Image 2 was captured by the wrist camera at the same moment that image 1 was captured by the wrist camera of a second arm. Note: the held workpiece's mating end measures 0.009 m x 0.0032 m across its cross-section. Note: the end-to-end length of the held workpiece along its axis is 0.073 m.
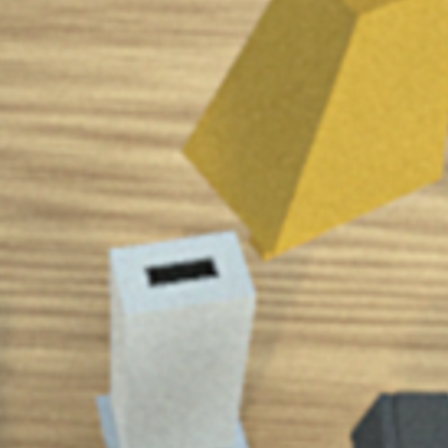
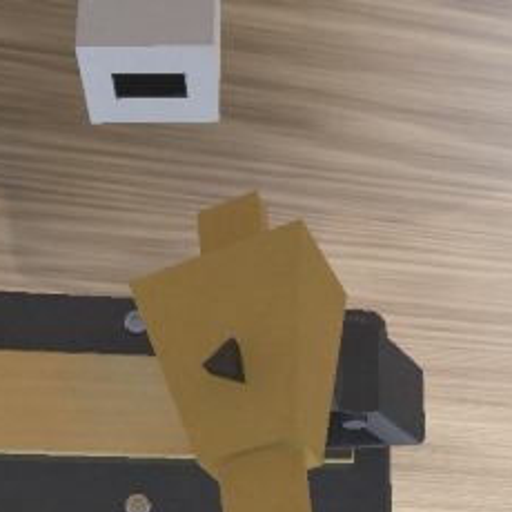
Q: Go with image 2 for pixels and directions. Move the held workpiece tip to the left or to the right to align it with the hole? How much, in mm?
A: 11.2 mm left

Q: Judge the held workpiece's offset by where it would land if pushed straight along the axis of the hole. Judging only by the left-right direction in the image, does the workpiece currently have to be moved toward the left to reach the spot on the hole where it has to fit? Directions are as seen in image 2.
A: Yes

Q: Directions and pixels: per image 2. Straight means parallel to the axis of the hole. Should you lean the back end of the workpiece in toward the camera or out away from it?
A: toward

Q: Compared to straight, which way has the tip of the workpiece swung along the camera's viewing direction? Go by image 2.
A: Toward the camera

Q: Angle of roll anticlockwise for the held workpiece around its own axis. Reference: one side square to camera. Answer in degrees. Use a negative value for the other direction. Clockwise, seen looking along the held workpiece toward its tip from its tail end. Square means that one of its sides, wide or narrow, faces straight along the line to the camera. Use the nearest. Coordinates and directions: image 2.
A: 20

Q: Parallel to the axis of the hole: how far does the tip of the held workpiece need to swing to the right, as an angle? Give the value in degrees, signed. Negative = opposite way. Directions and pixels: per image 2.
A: 6

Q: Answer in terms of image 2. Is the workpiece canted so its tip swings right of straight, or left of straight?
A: Left

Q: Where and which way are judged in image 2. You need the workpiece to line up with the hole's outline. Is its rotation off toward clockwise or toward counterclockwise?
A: It's off toward counterclockwise.

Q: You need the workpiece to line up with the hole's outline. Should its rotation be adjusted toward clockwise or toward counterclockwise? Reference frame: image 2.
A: It should be adjusted toward clockwise.

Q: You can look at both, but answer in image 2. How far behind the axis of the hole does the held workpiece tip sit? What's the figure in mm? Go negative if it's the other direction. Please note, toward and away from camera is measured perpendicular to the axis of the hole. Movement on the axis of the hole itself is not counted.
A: 7.4

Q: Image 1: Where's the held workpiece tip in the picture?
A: (284, 240)

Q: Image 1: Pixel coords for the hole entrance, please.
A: (181, 271)

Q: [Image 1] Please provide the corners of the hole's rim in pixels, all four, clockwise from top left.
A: (145, 267), (212, 257), (217, 276), (150, 286)

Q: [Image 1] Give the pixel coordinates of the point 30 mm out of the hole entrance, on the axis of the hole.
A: (193, 94)

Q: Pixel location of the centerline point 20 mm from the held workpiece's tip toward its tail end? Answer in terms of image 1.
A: (328, 117)

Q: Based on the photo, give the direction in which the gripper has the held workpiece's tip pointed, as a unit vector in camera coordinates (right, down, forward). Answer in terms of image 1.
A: [-0.06, 0.52, 0.85]

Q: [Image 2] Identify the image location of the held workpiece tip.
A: (231, 208)

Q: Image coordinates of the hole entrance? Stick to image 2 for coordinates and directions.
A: (150, 85)

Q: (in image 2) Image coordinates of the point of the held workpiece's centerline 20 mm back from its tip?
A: (245, 335)

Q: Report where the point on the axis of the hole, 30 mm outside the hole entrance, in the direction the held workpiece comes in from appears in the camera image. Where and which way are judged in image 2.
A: (141, 268)

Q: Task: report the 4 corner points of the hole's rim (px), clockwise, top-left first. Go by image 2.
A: (113, 75), (183, 74), (186, 96), (117, 97)

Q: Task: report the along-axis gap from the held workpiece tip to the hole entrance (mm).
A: 12.8

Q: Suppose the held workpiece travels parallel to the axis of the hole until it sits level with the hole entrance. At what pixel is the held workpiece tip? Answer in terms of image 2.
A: (231, 136)

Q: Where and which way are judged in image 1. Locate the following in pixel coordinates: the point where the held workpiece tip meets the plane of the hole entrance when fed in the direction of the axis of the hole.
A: (272, 307)

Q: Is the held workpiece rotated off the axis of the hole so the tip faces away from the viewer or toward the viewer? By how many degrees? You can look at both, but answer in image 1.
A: 2° away

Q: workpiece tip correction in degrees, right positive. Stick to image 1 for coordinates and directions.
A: 7

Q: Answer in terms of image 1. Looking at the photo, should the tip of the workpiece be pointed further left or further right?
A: It should be pointed further right.
